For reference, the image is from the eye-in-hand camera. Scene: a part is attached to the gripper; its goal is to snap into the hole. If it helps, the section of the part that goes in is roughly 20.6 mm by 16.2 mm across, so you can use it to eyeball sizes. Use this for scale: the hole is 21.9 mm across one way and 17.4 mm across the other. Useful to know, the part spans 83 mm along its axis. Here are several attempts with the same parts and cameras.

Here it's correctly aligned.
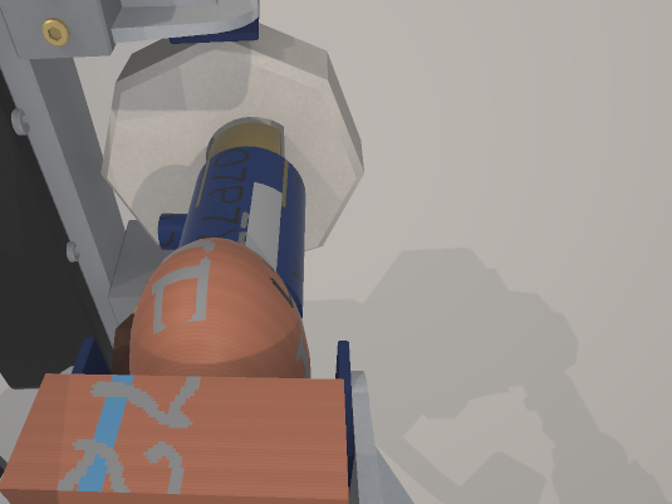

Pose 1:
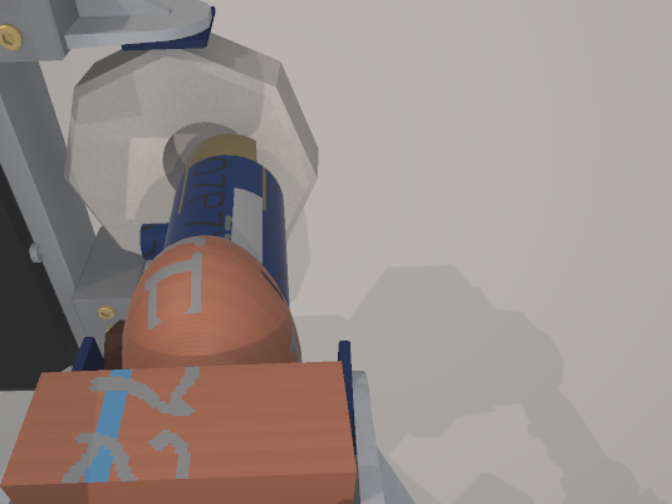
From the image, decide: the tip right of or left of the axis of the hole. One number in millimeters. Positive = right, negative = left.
4.9
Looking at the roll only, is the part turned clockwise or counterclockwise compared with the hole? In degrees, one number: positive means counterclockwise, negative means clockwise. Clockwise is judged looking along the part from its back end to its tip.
0.0
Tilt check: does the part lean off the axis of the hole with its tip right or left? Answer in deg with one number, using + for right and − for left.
-4.9

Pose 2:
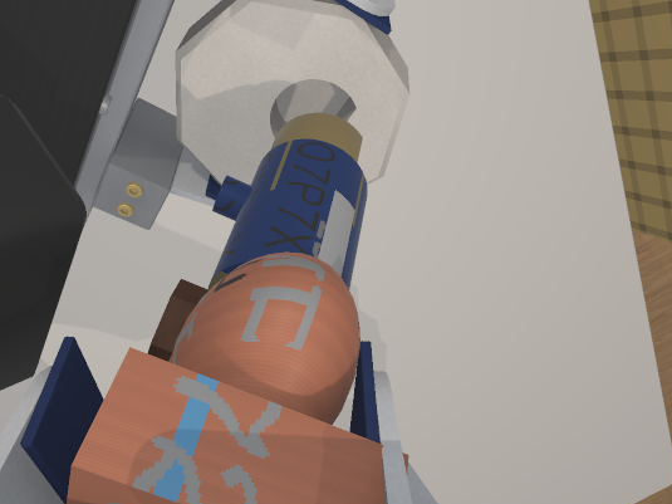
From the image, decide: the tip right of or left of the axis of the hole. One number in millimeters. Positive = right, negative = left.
2.7
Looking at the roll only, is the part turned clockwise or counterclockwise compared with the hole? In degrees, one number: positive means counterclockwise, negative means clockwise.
9.4
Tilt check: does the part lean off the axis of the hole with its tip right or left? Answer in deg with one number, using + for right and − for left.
5.4

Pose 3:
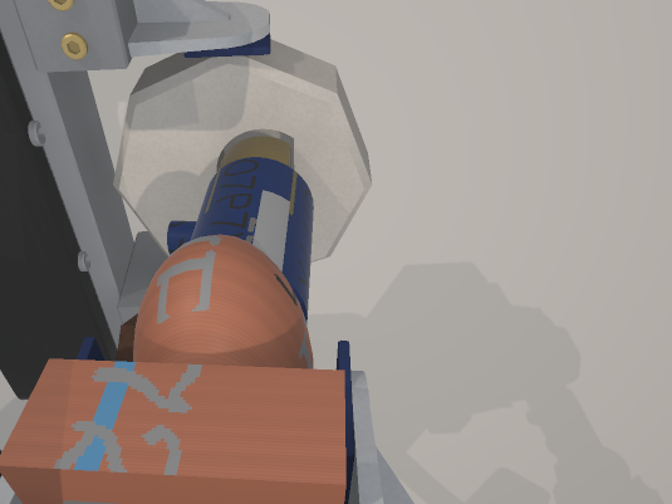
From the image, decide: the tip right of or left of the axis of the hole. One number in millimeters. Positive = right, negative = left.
0.0
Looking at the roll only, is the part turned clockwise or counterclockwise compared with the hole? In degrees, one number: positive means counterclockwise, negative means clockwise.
0.0
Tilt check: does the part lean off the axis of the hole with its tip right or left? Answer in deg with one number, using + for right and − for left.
1.8

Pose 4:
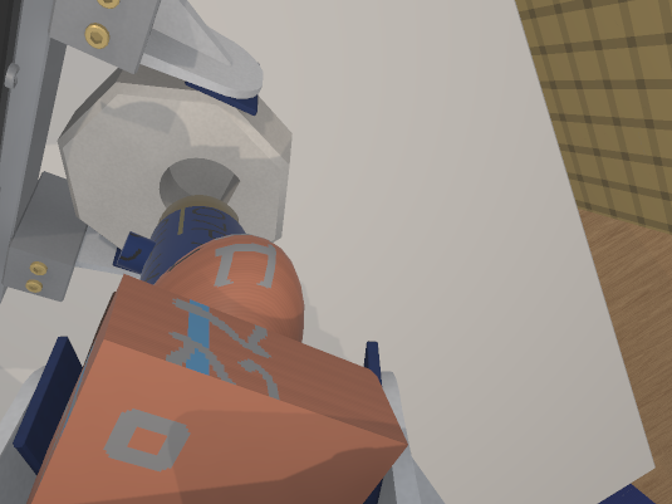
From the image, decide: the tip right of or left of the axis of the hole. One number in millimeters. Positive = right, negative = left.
1.8
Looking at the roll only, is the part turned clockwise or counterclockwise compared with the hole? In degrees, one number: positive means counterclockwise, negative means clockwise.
-1.2
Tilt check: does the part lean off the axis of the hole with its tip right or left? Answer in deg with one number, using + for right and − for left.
-4.2

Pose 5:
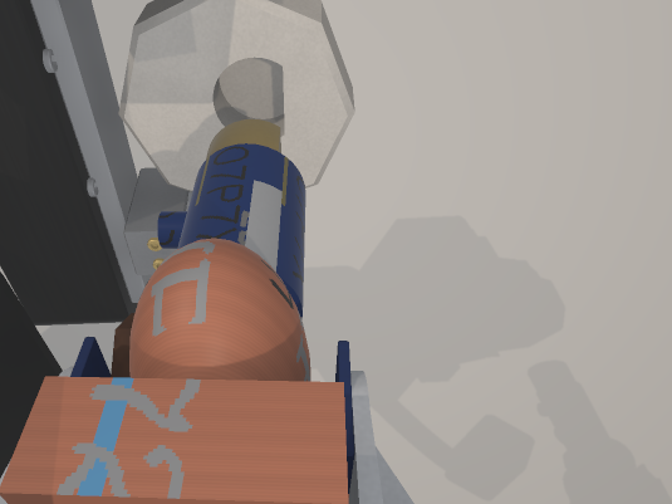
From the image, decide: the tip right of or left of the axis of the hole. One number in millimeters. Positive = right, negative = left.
1.5
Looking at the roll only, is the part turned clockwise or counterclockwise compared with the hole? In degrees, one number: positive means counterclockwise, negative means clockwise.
0.0
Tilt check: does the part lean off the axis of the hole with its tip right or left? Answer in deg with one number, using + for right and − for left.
0.0

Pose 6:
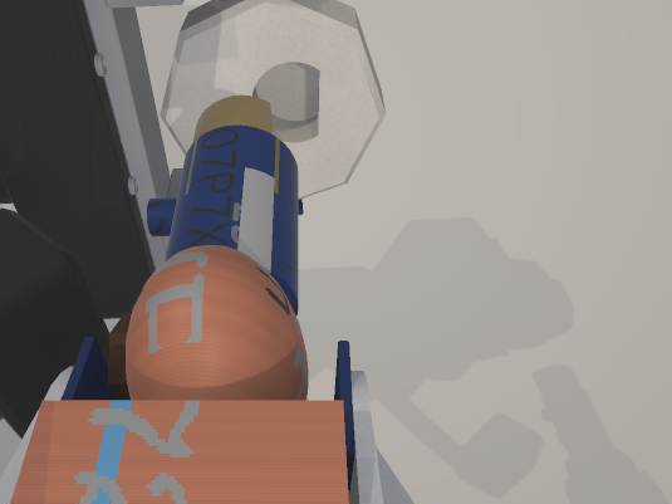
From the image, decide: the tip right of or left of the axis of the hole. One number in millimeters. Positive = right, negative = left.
-10.3
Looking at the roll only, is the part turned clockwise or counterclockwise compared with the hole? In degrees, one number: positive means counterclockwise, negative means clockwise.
0.0
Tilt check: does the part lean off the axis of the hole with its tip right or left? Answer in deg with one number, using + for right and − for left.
-2.3

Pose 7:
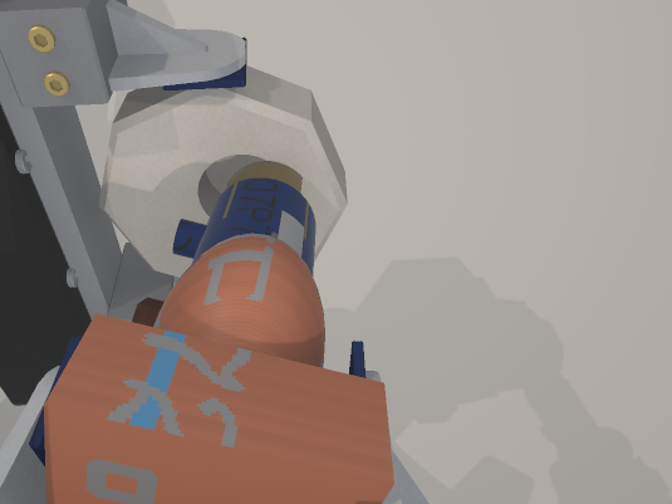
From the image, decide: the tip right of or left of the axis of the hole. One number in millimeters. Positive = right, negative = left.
5.7
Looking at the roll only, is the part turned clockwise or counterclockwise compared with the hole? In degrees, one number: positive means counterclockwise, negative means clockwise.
-15.3
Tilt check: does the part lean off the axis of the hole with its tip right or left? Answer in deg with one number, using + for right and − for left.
3.7
